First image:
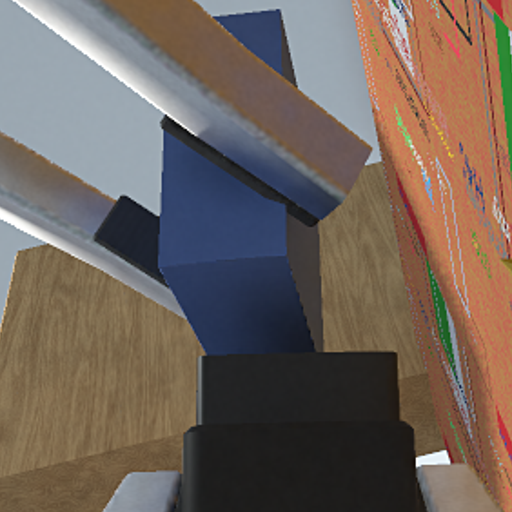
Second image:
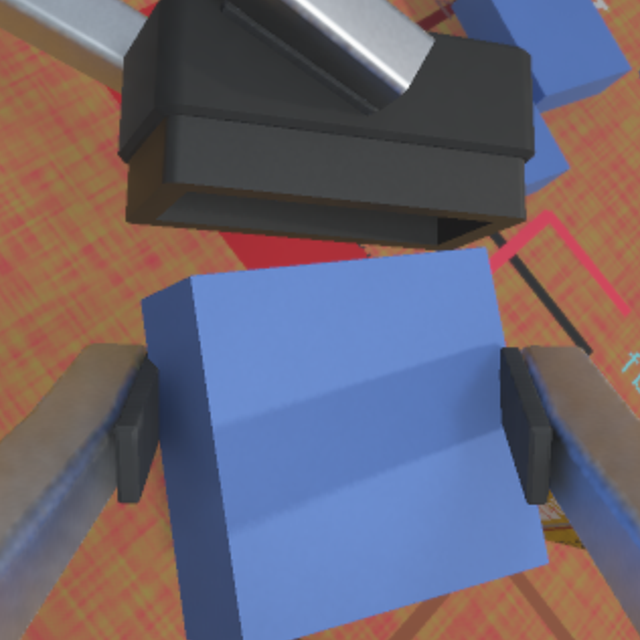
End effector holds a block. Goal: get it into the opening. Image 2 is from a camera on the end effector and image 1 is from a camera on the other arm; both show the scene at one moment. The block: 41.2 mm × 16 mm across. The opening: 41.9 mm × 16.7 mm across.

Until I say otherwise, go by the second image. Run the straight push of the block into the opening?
Not yet. Swing the block's rear end 10 degrees to the left and 3 degrees toward the viewer, pivoting on its leading end. Roll it 7 degrees anticlockwise, as seen from its rear end. Shift the block 0.8 mm to the right and 7.0 mm away from the viewer. Then push it straight in.
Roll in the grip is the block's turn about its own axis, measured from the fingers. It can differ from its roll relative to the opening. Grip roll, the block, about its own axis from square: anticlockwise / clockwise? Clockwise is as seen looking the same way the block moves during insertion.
Clockwise
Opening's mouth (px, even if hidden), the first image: (298, 392)
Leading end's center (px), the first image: (251, 331)
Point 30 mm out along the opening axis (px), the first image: (293, 194)
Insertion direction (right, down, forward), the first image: [0.03, 0.95, -0.30]
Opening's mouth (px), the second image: (325, 221)
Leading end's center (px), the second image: (318, 272)
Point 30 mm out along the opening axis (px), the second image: (322, 452)
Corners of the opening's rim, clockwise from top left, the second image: (155, 220), (187, 191), (494, 222), (437, 245)
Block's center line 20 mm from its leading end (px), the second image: (345, 433)
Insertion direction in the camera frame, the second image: [0.00, -0.96, 0.27]
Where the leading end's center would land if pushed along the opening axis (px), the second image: (319, 208)
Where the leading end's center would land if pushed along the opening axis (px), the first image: (252, 389)
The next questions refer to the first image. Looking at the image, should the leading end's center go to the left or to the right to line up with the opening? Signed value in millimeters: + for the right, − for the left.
6.3
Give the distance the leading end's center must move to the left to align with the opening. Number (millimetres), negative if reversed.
-6.3
